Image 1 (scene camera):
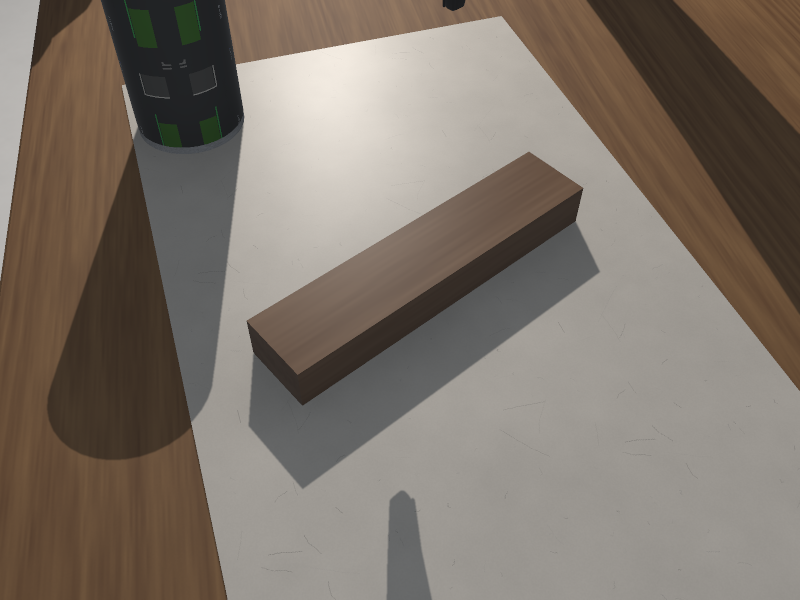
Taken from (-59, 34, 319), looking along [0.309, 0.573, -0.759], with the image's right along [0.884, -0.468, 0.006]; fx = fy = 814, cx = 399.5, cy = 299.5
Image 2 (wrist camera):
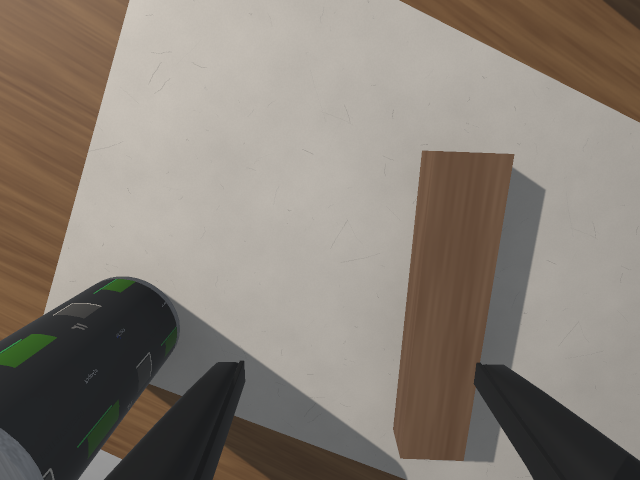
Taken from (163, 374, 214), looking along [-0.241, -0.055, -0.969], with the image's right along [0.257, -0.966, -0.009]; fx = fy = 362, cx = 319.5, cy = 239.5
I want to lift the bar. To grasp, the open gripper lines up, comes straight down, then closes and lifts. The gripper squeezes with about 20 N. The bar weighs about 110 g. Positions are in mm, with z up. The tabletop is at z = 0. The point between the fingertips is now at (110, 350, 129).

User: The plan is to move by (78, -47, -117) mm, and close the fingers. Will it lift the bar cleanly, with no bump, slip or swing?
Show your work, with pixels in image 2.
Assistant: Open fingertips: (407, 136) and (521, 136)
Their height above the table: 12 mm
Way in: clear.
Between the pads: nothing. They close 4 mm to the side of it.
Answer: No.

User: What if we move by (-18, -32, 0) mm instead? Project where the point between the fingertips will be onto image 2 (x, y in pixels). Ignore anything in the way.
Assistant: (448, 451)

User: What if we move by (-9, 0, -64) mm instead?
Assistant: (339, 301)

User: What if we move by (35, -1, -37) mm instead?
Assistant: (381, 219)

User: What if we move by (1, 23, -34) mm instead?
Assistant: (289, 296)

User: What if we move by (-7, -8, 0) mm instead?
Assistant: (382, 400)

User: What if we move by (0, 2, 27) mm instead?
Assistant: (364, 454)
